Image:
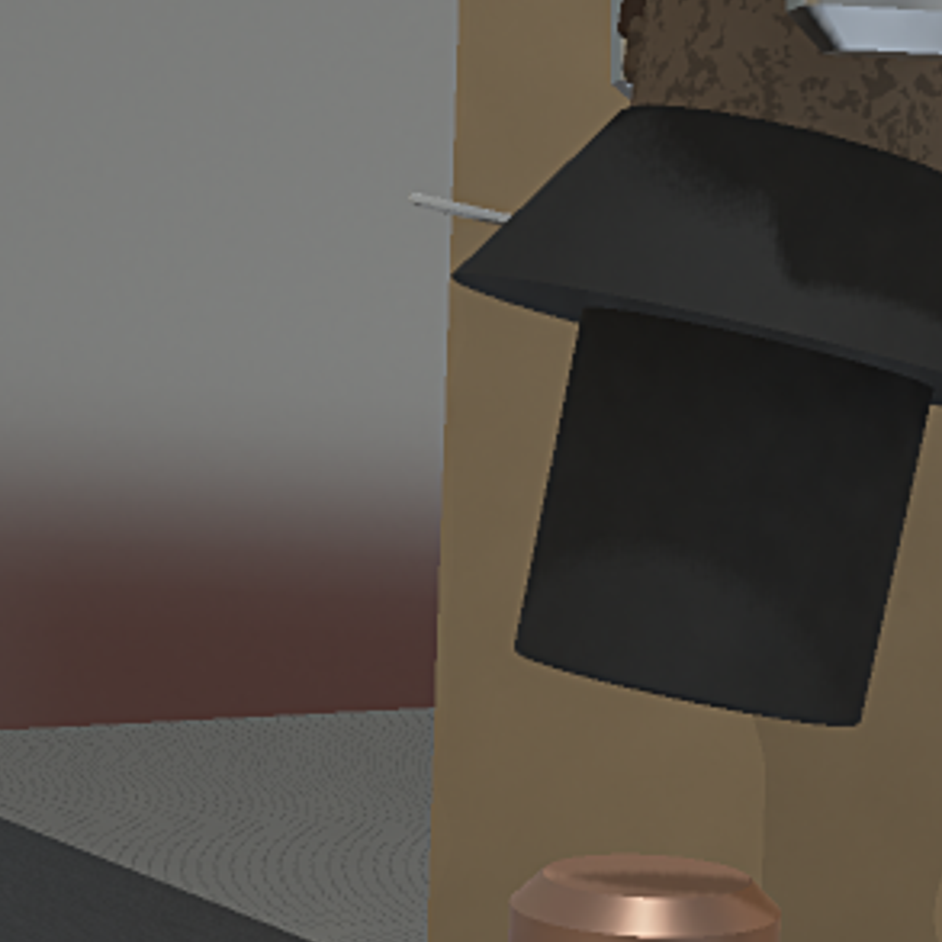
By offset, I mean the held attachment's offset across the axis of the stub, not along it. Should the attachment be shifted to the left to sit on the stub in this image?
Yes
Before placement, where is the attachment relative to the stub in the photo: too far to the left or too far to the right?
It's too far to the right.
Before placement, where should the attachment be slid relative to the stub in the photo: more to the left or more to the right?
It should be slid more to the left.
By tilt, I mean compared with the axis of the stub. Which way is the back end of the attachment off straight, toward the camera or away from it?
Away from the camera, by 3°.
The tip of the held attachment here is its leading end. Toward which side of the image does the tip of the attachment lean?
Left
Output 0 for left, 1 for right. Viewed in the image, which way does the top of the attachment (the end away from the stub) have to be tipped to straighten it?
0
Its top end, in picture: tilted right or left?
right
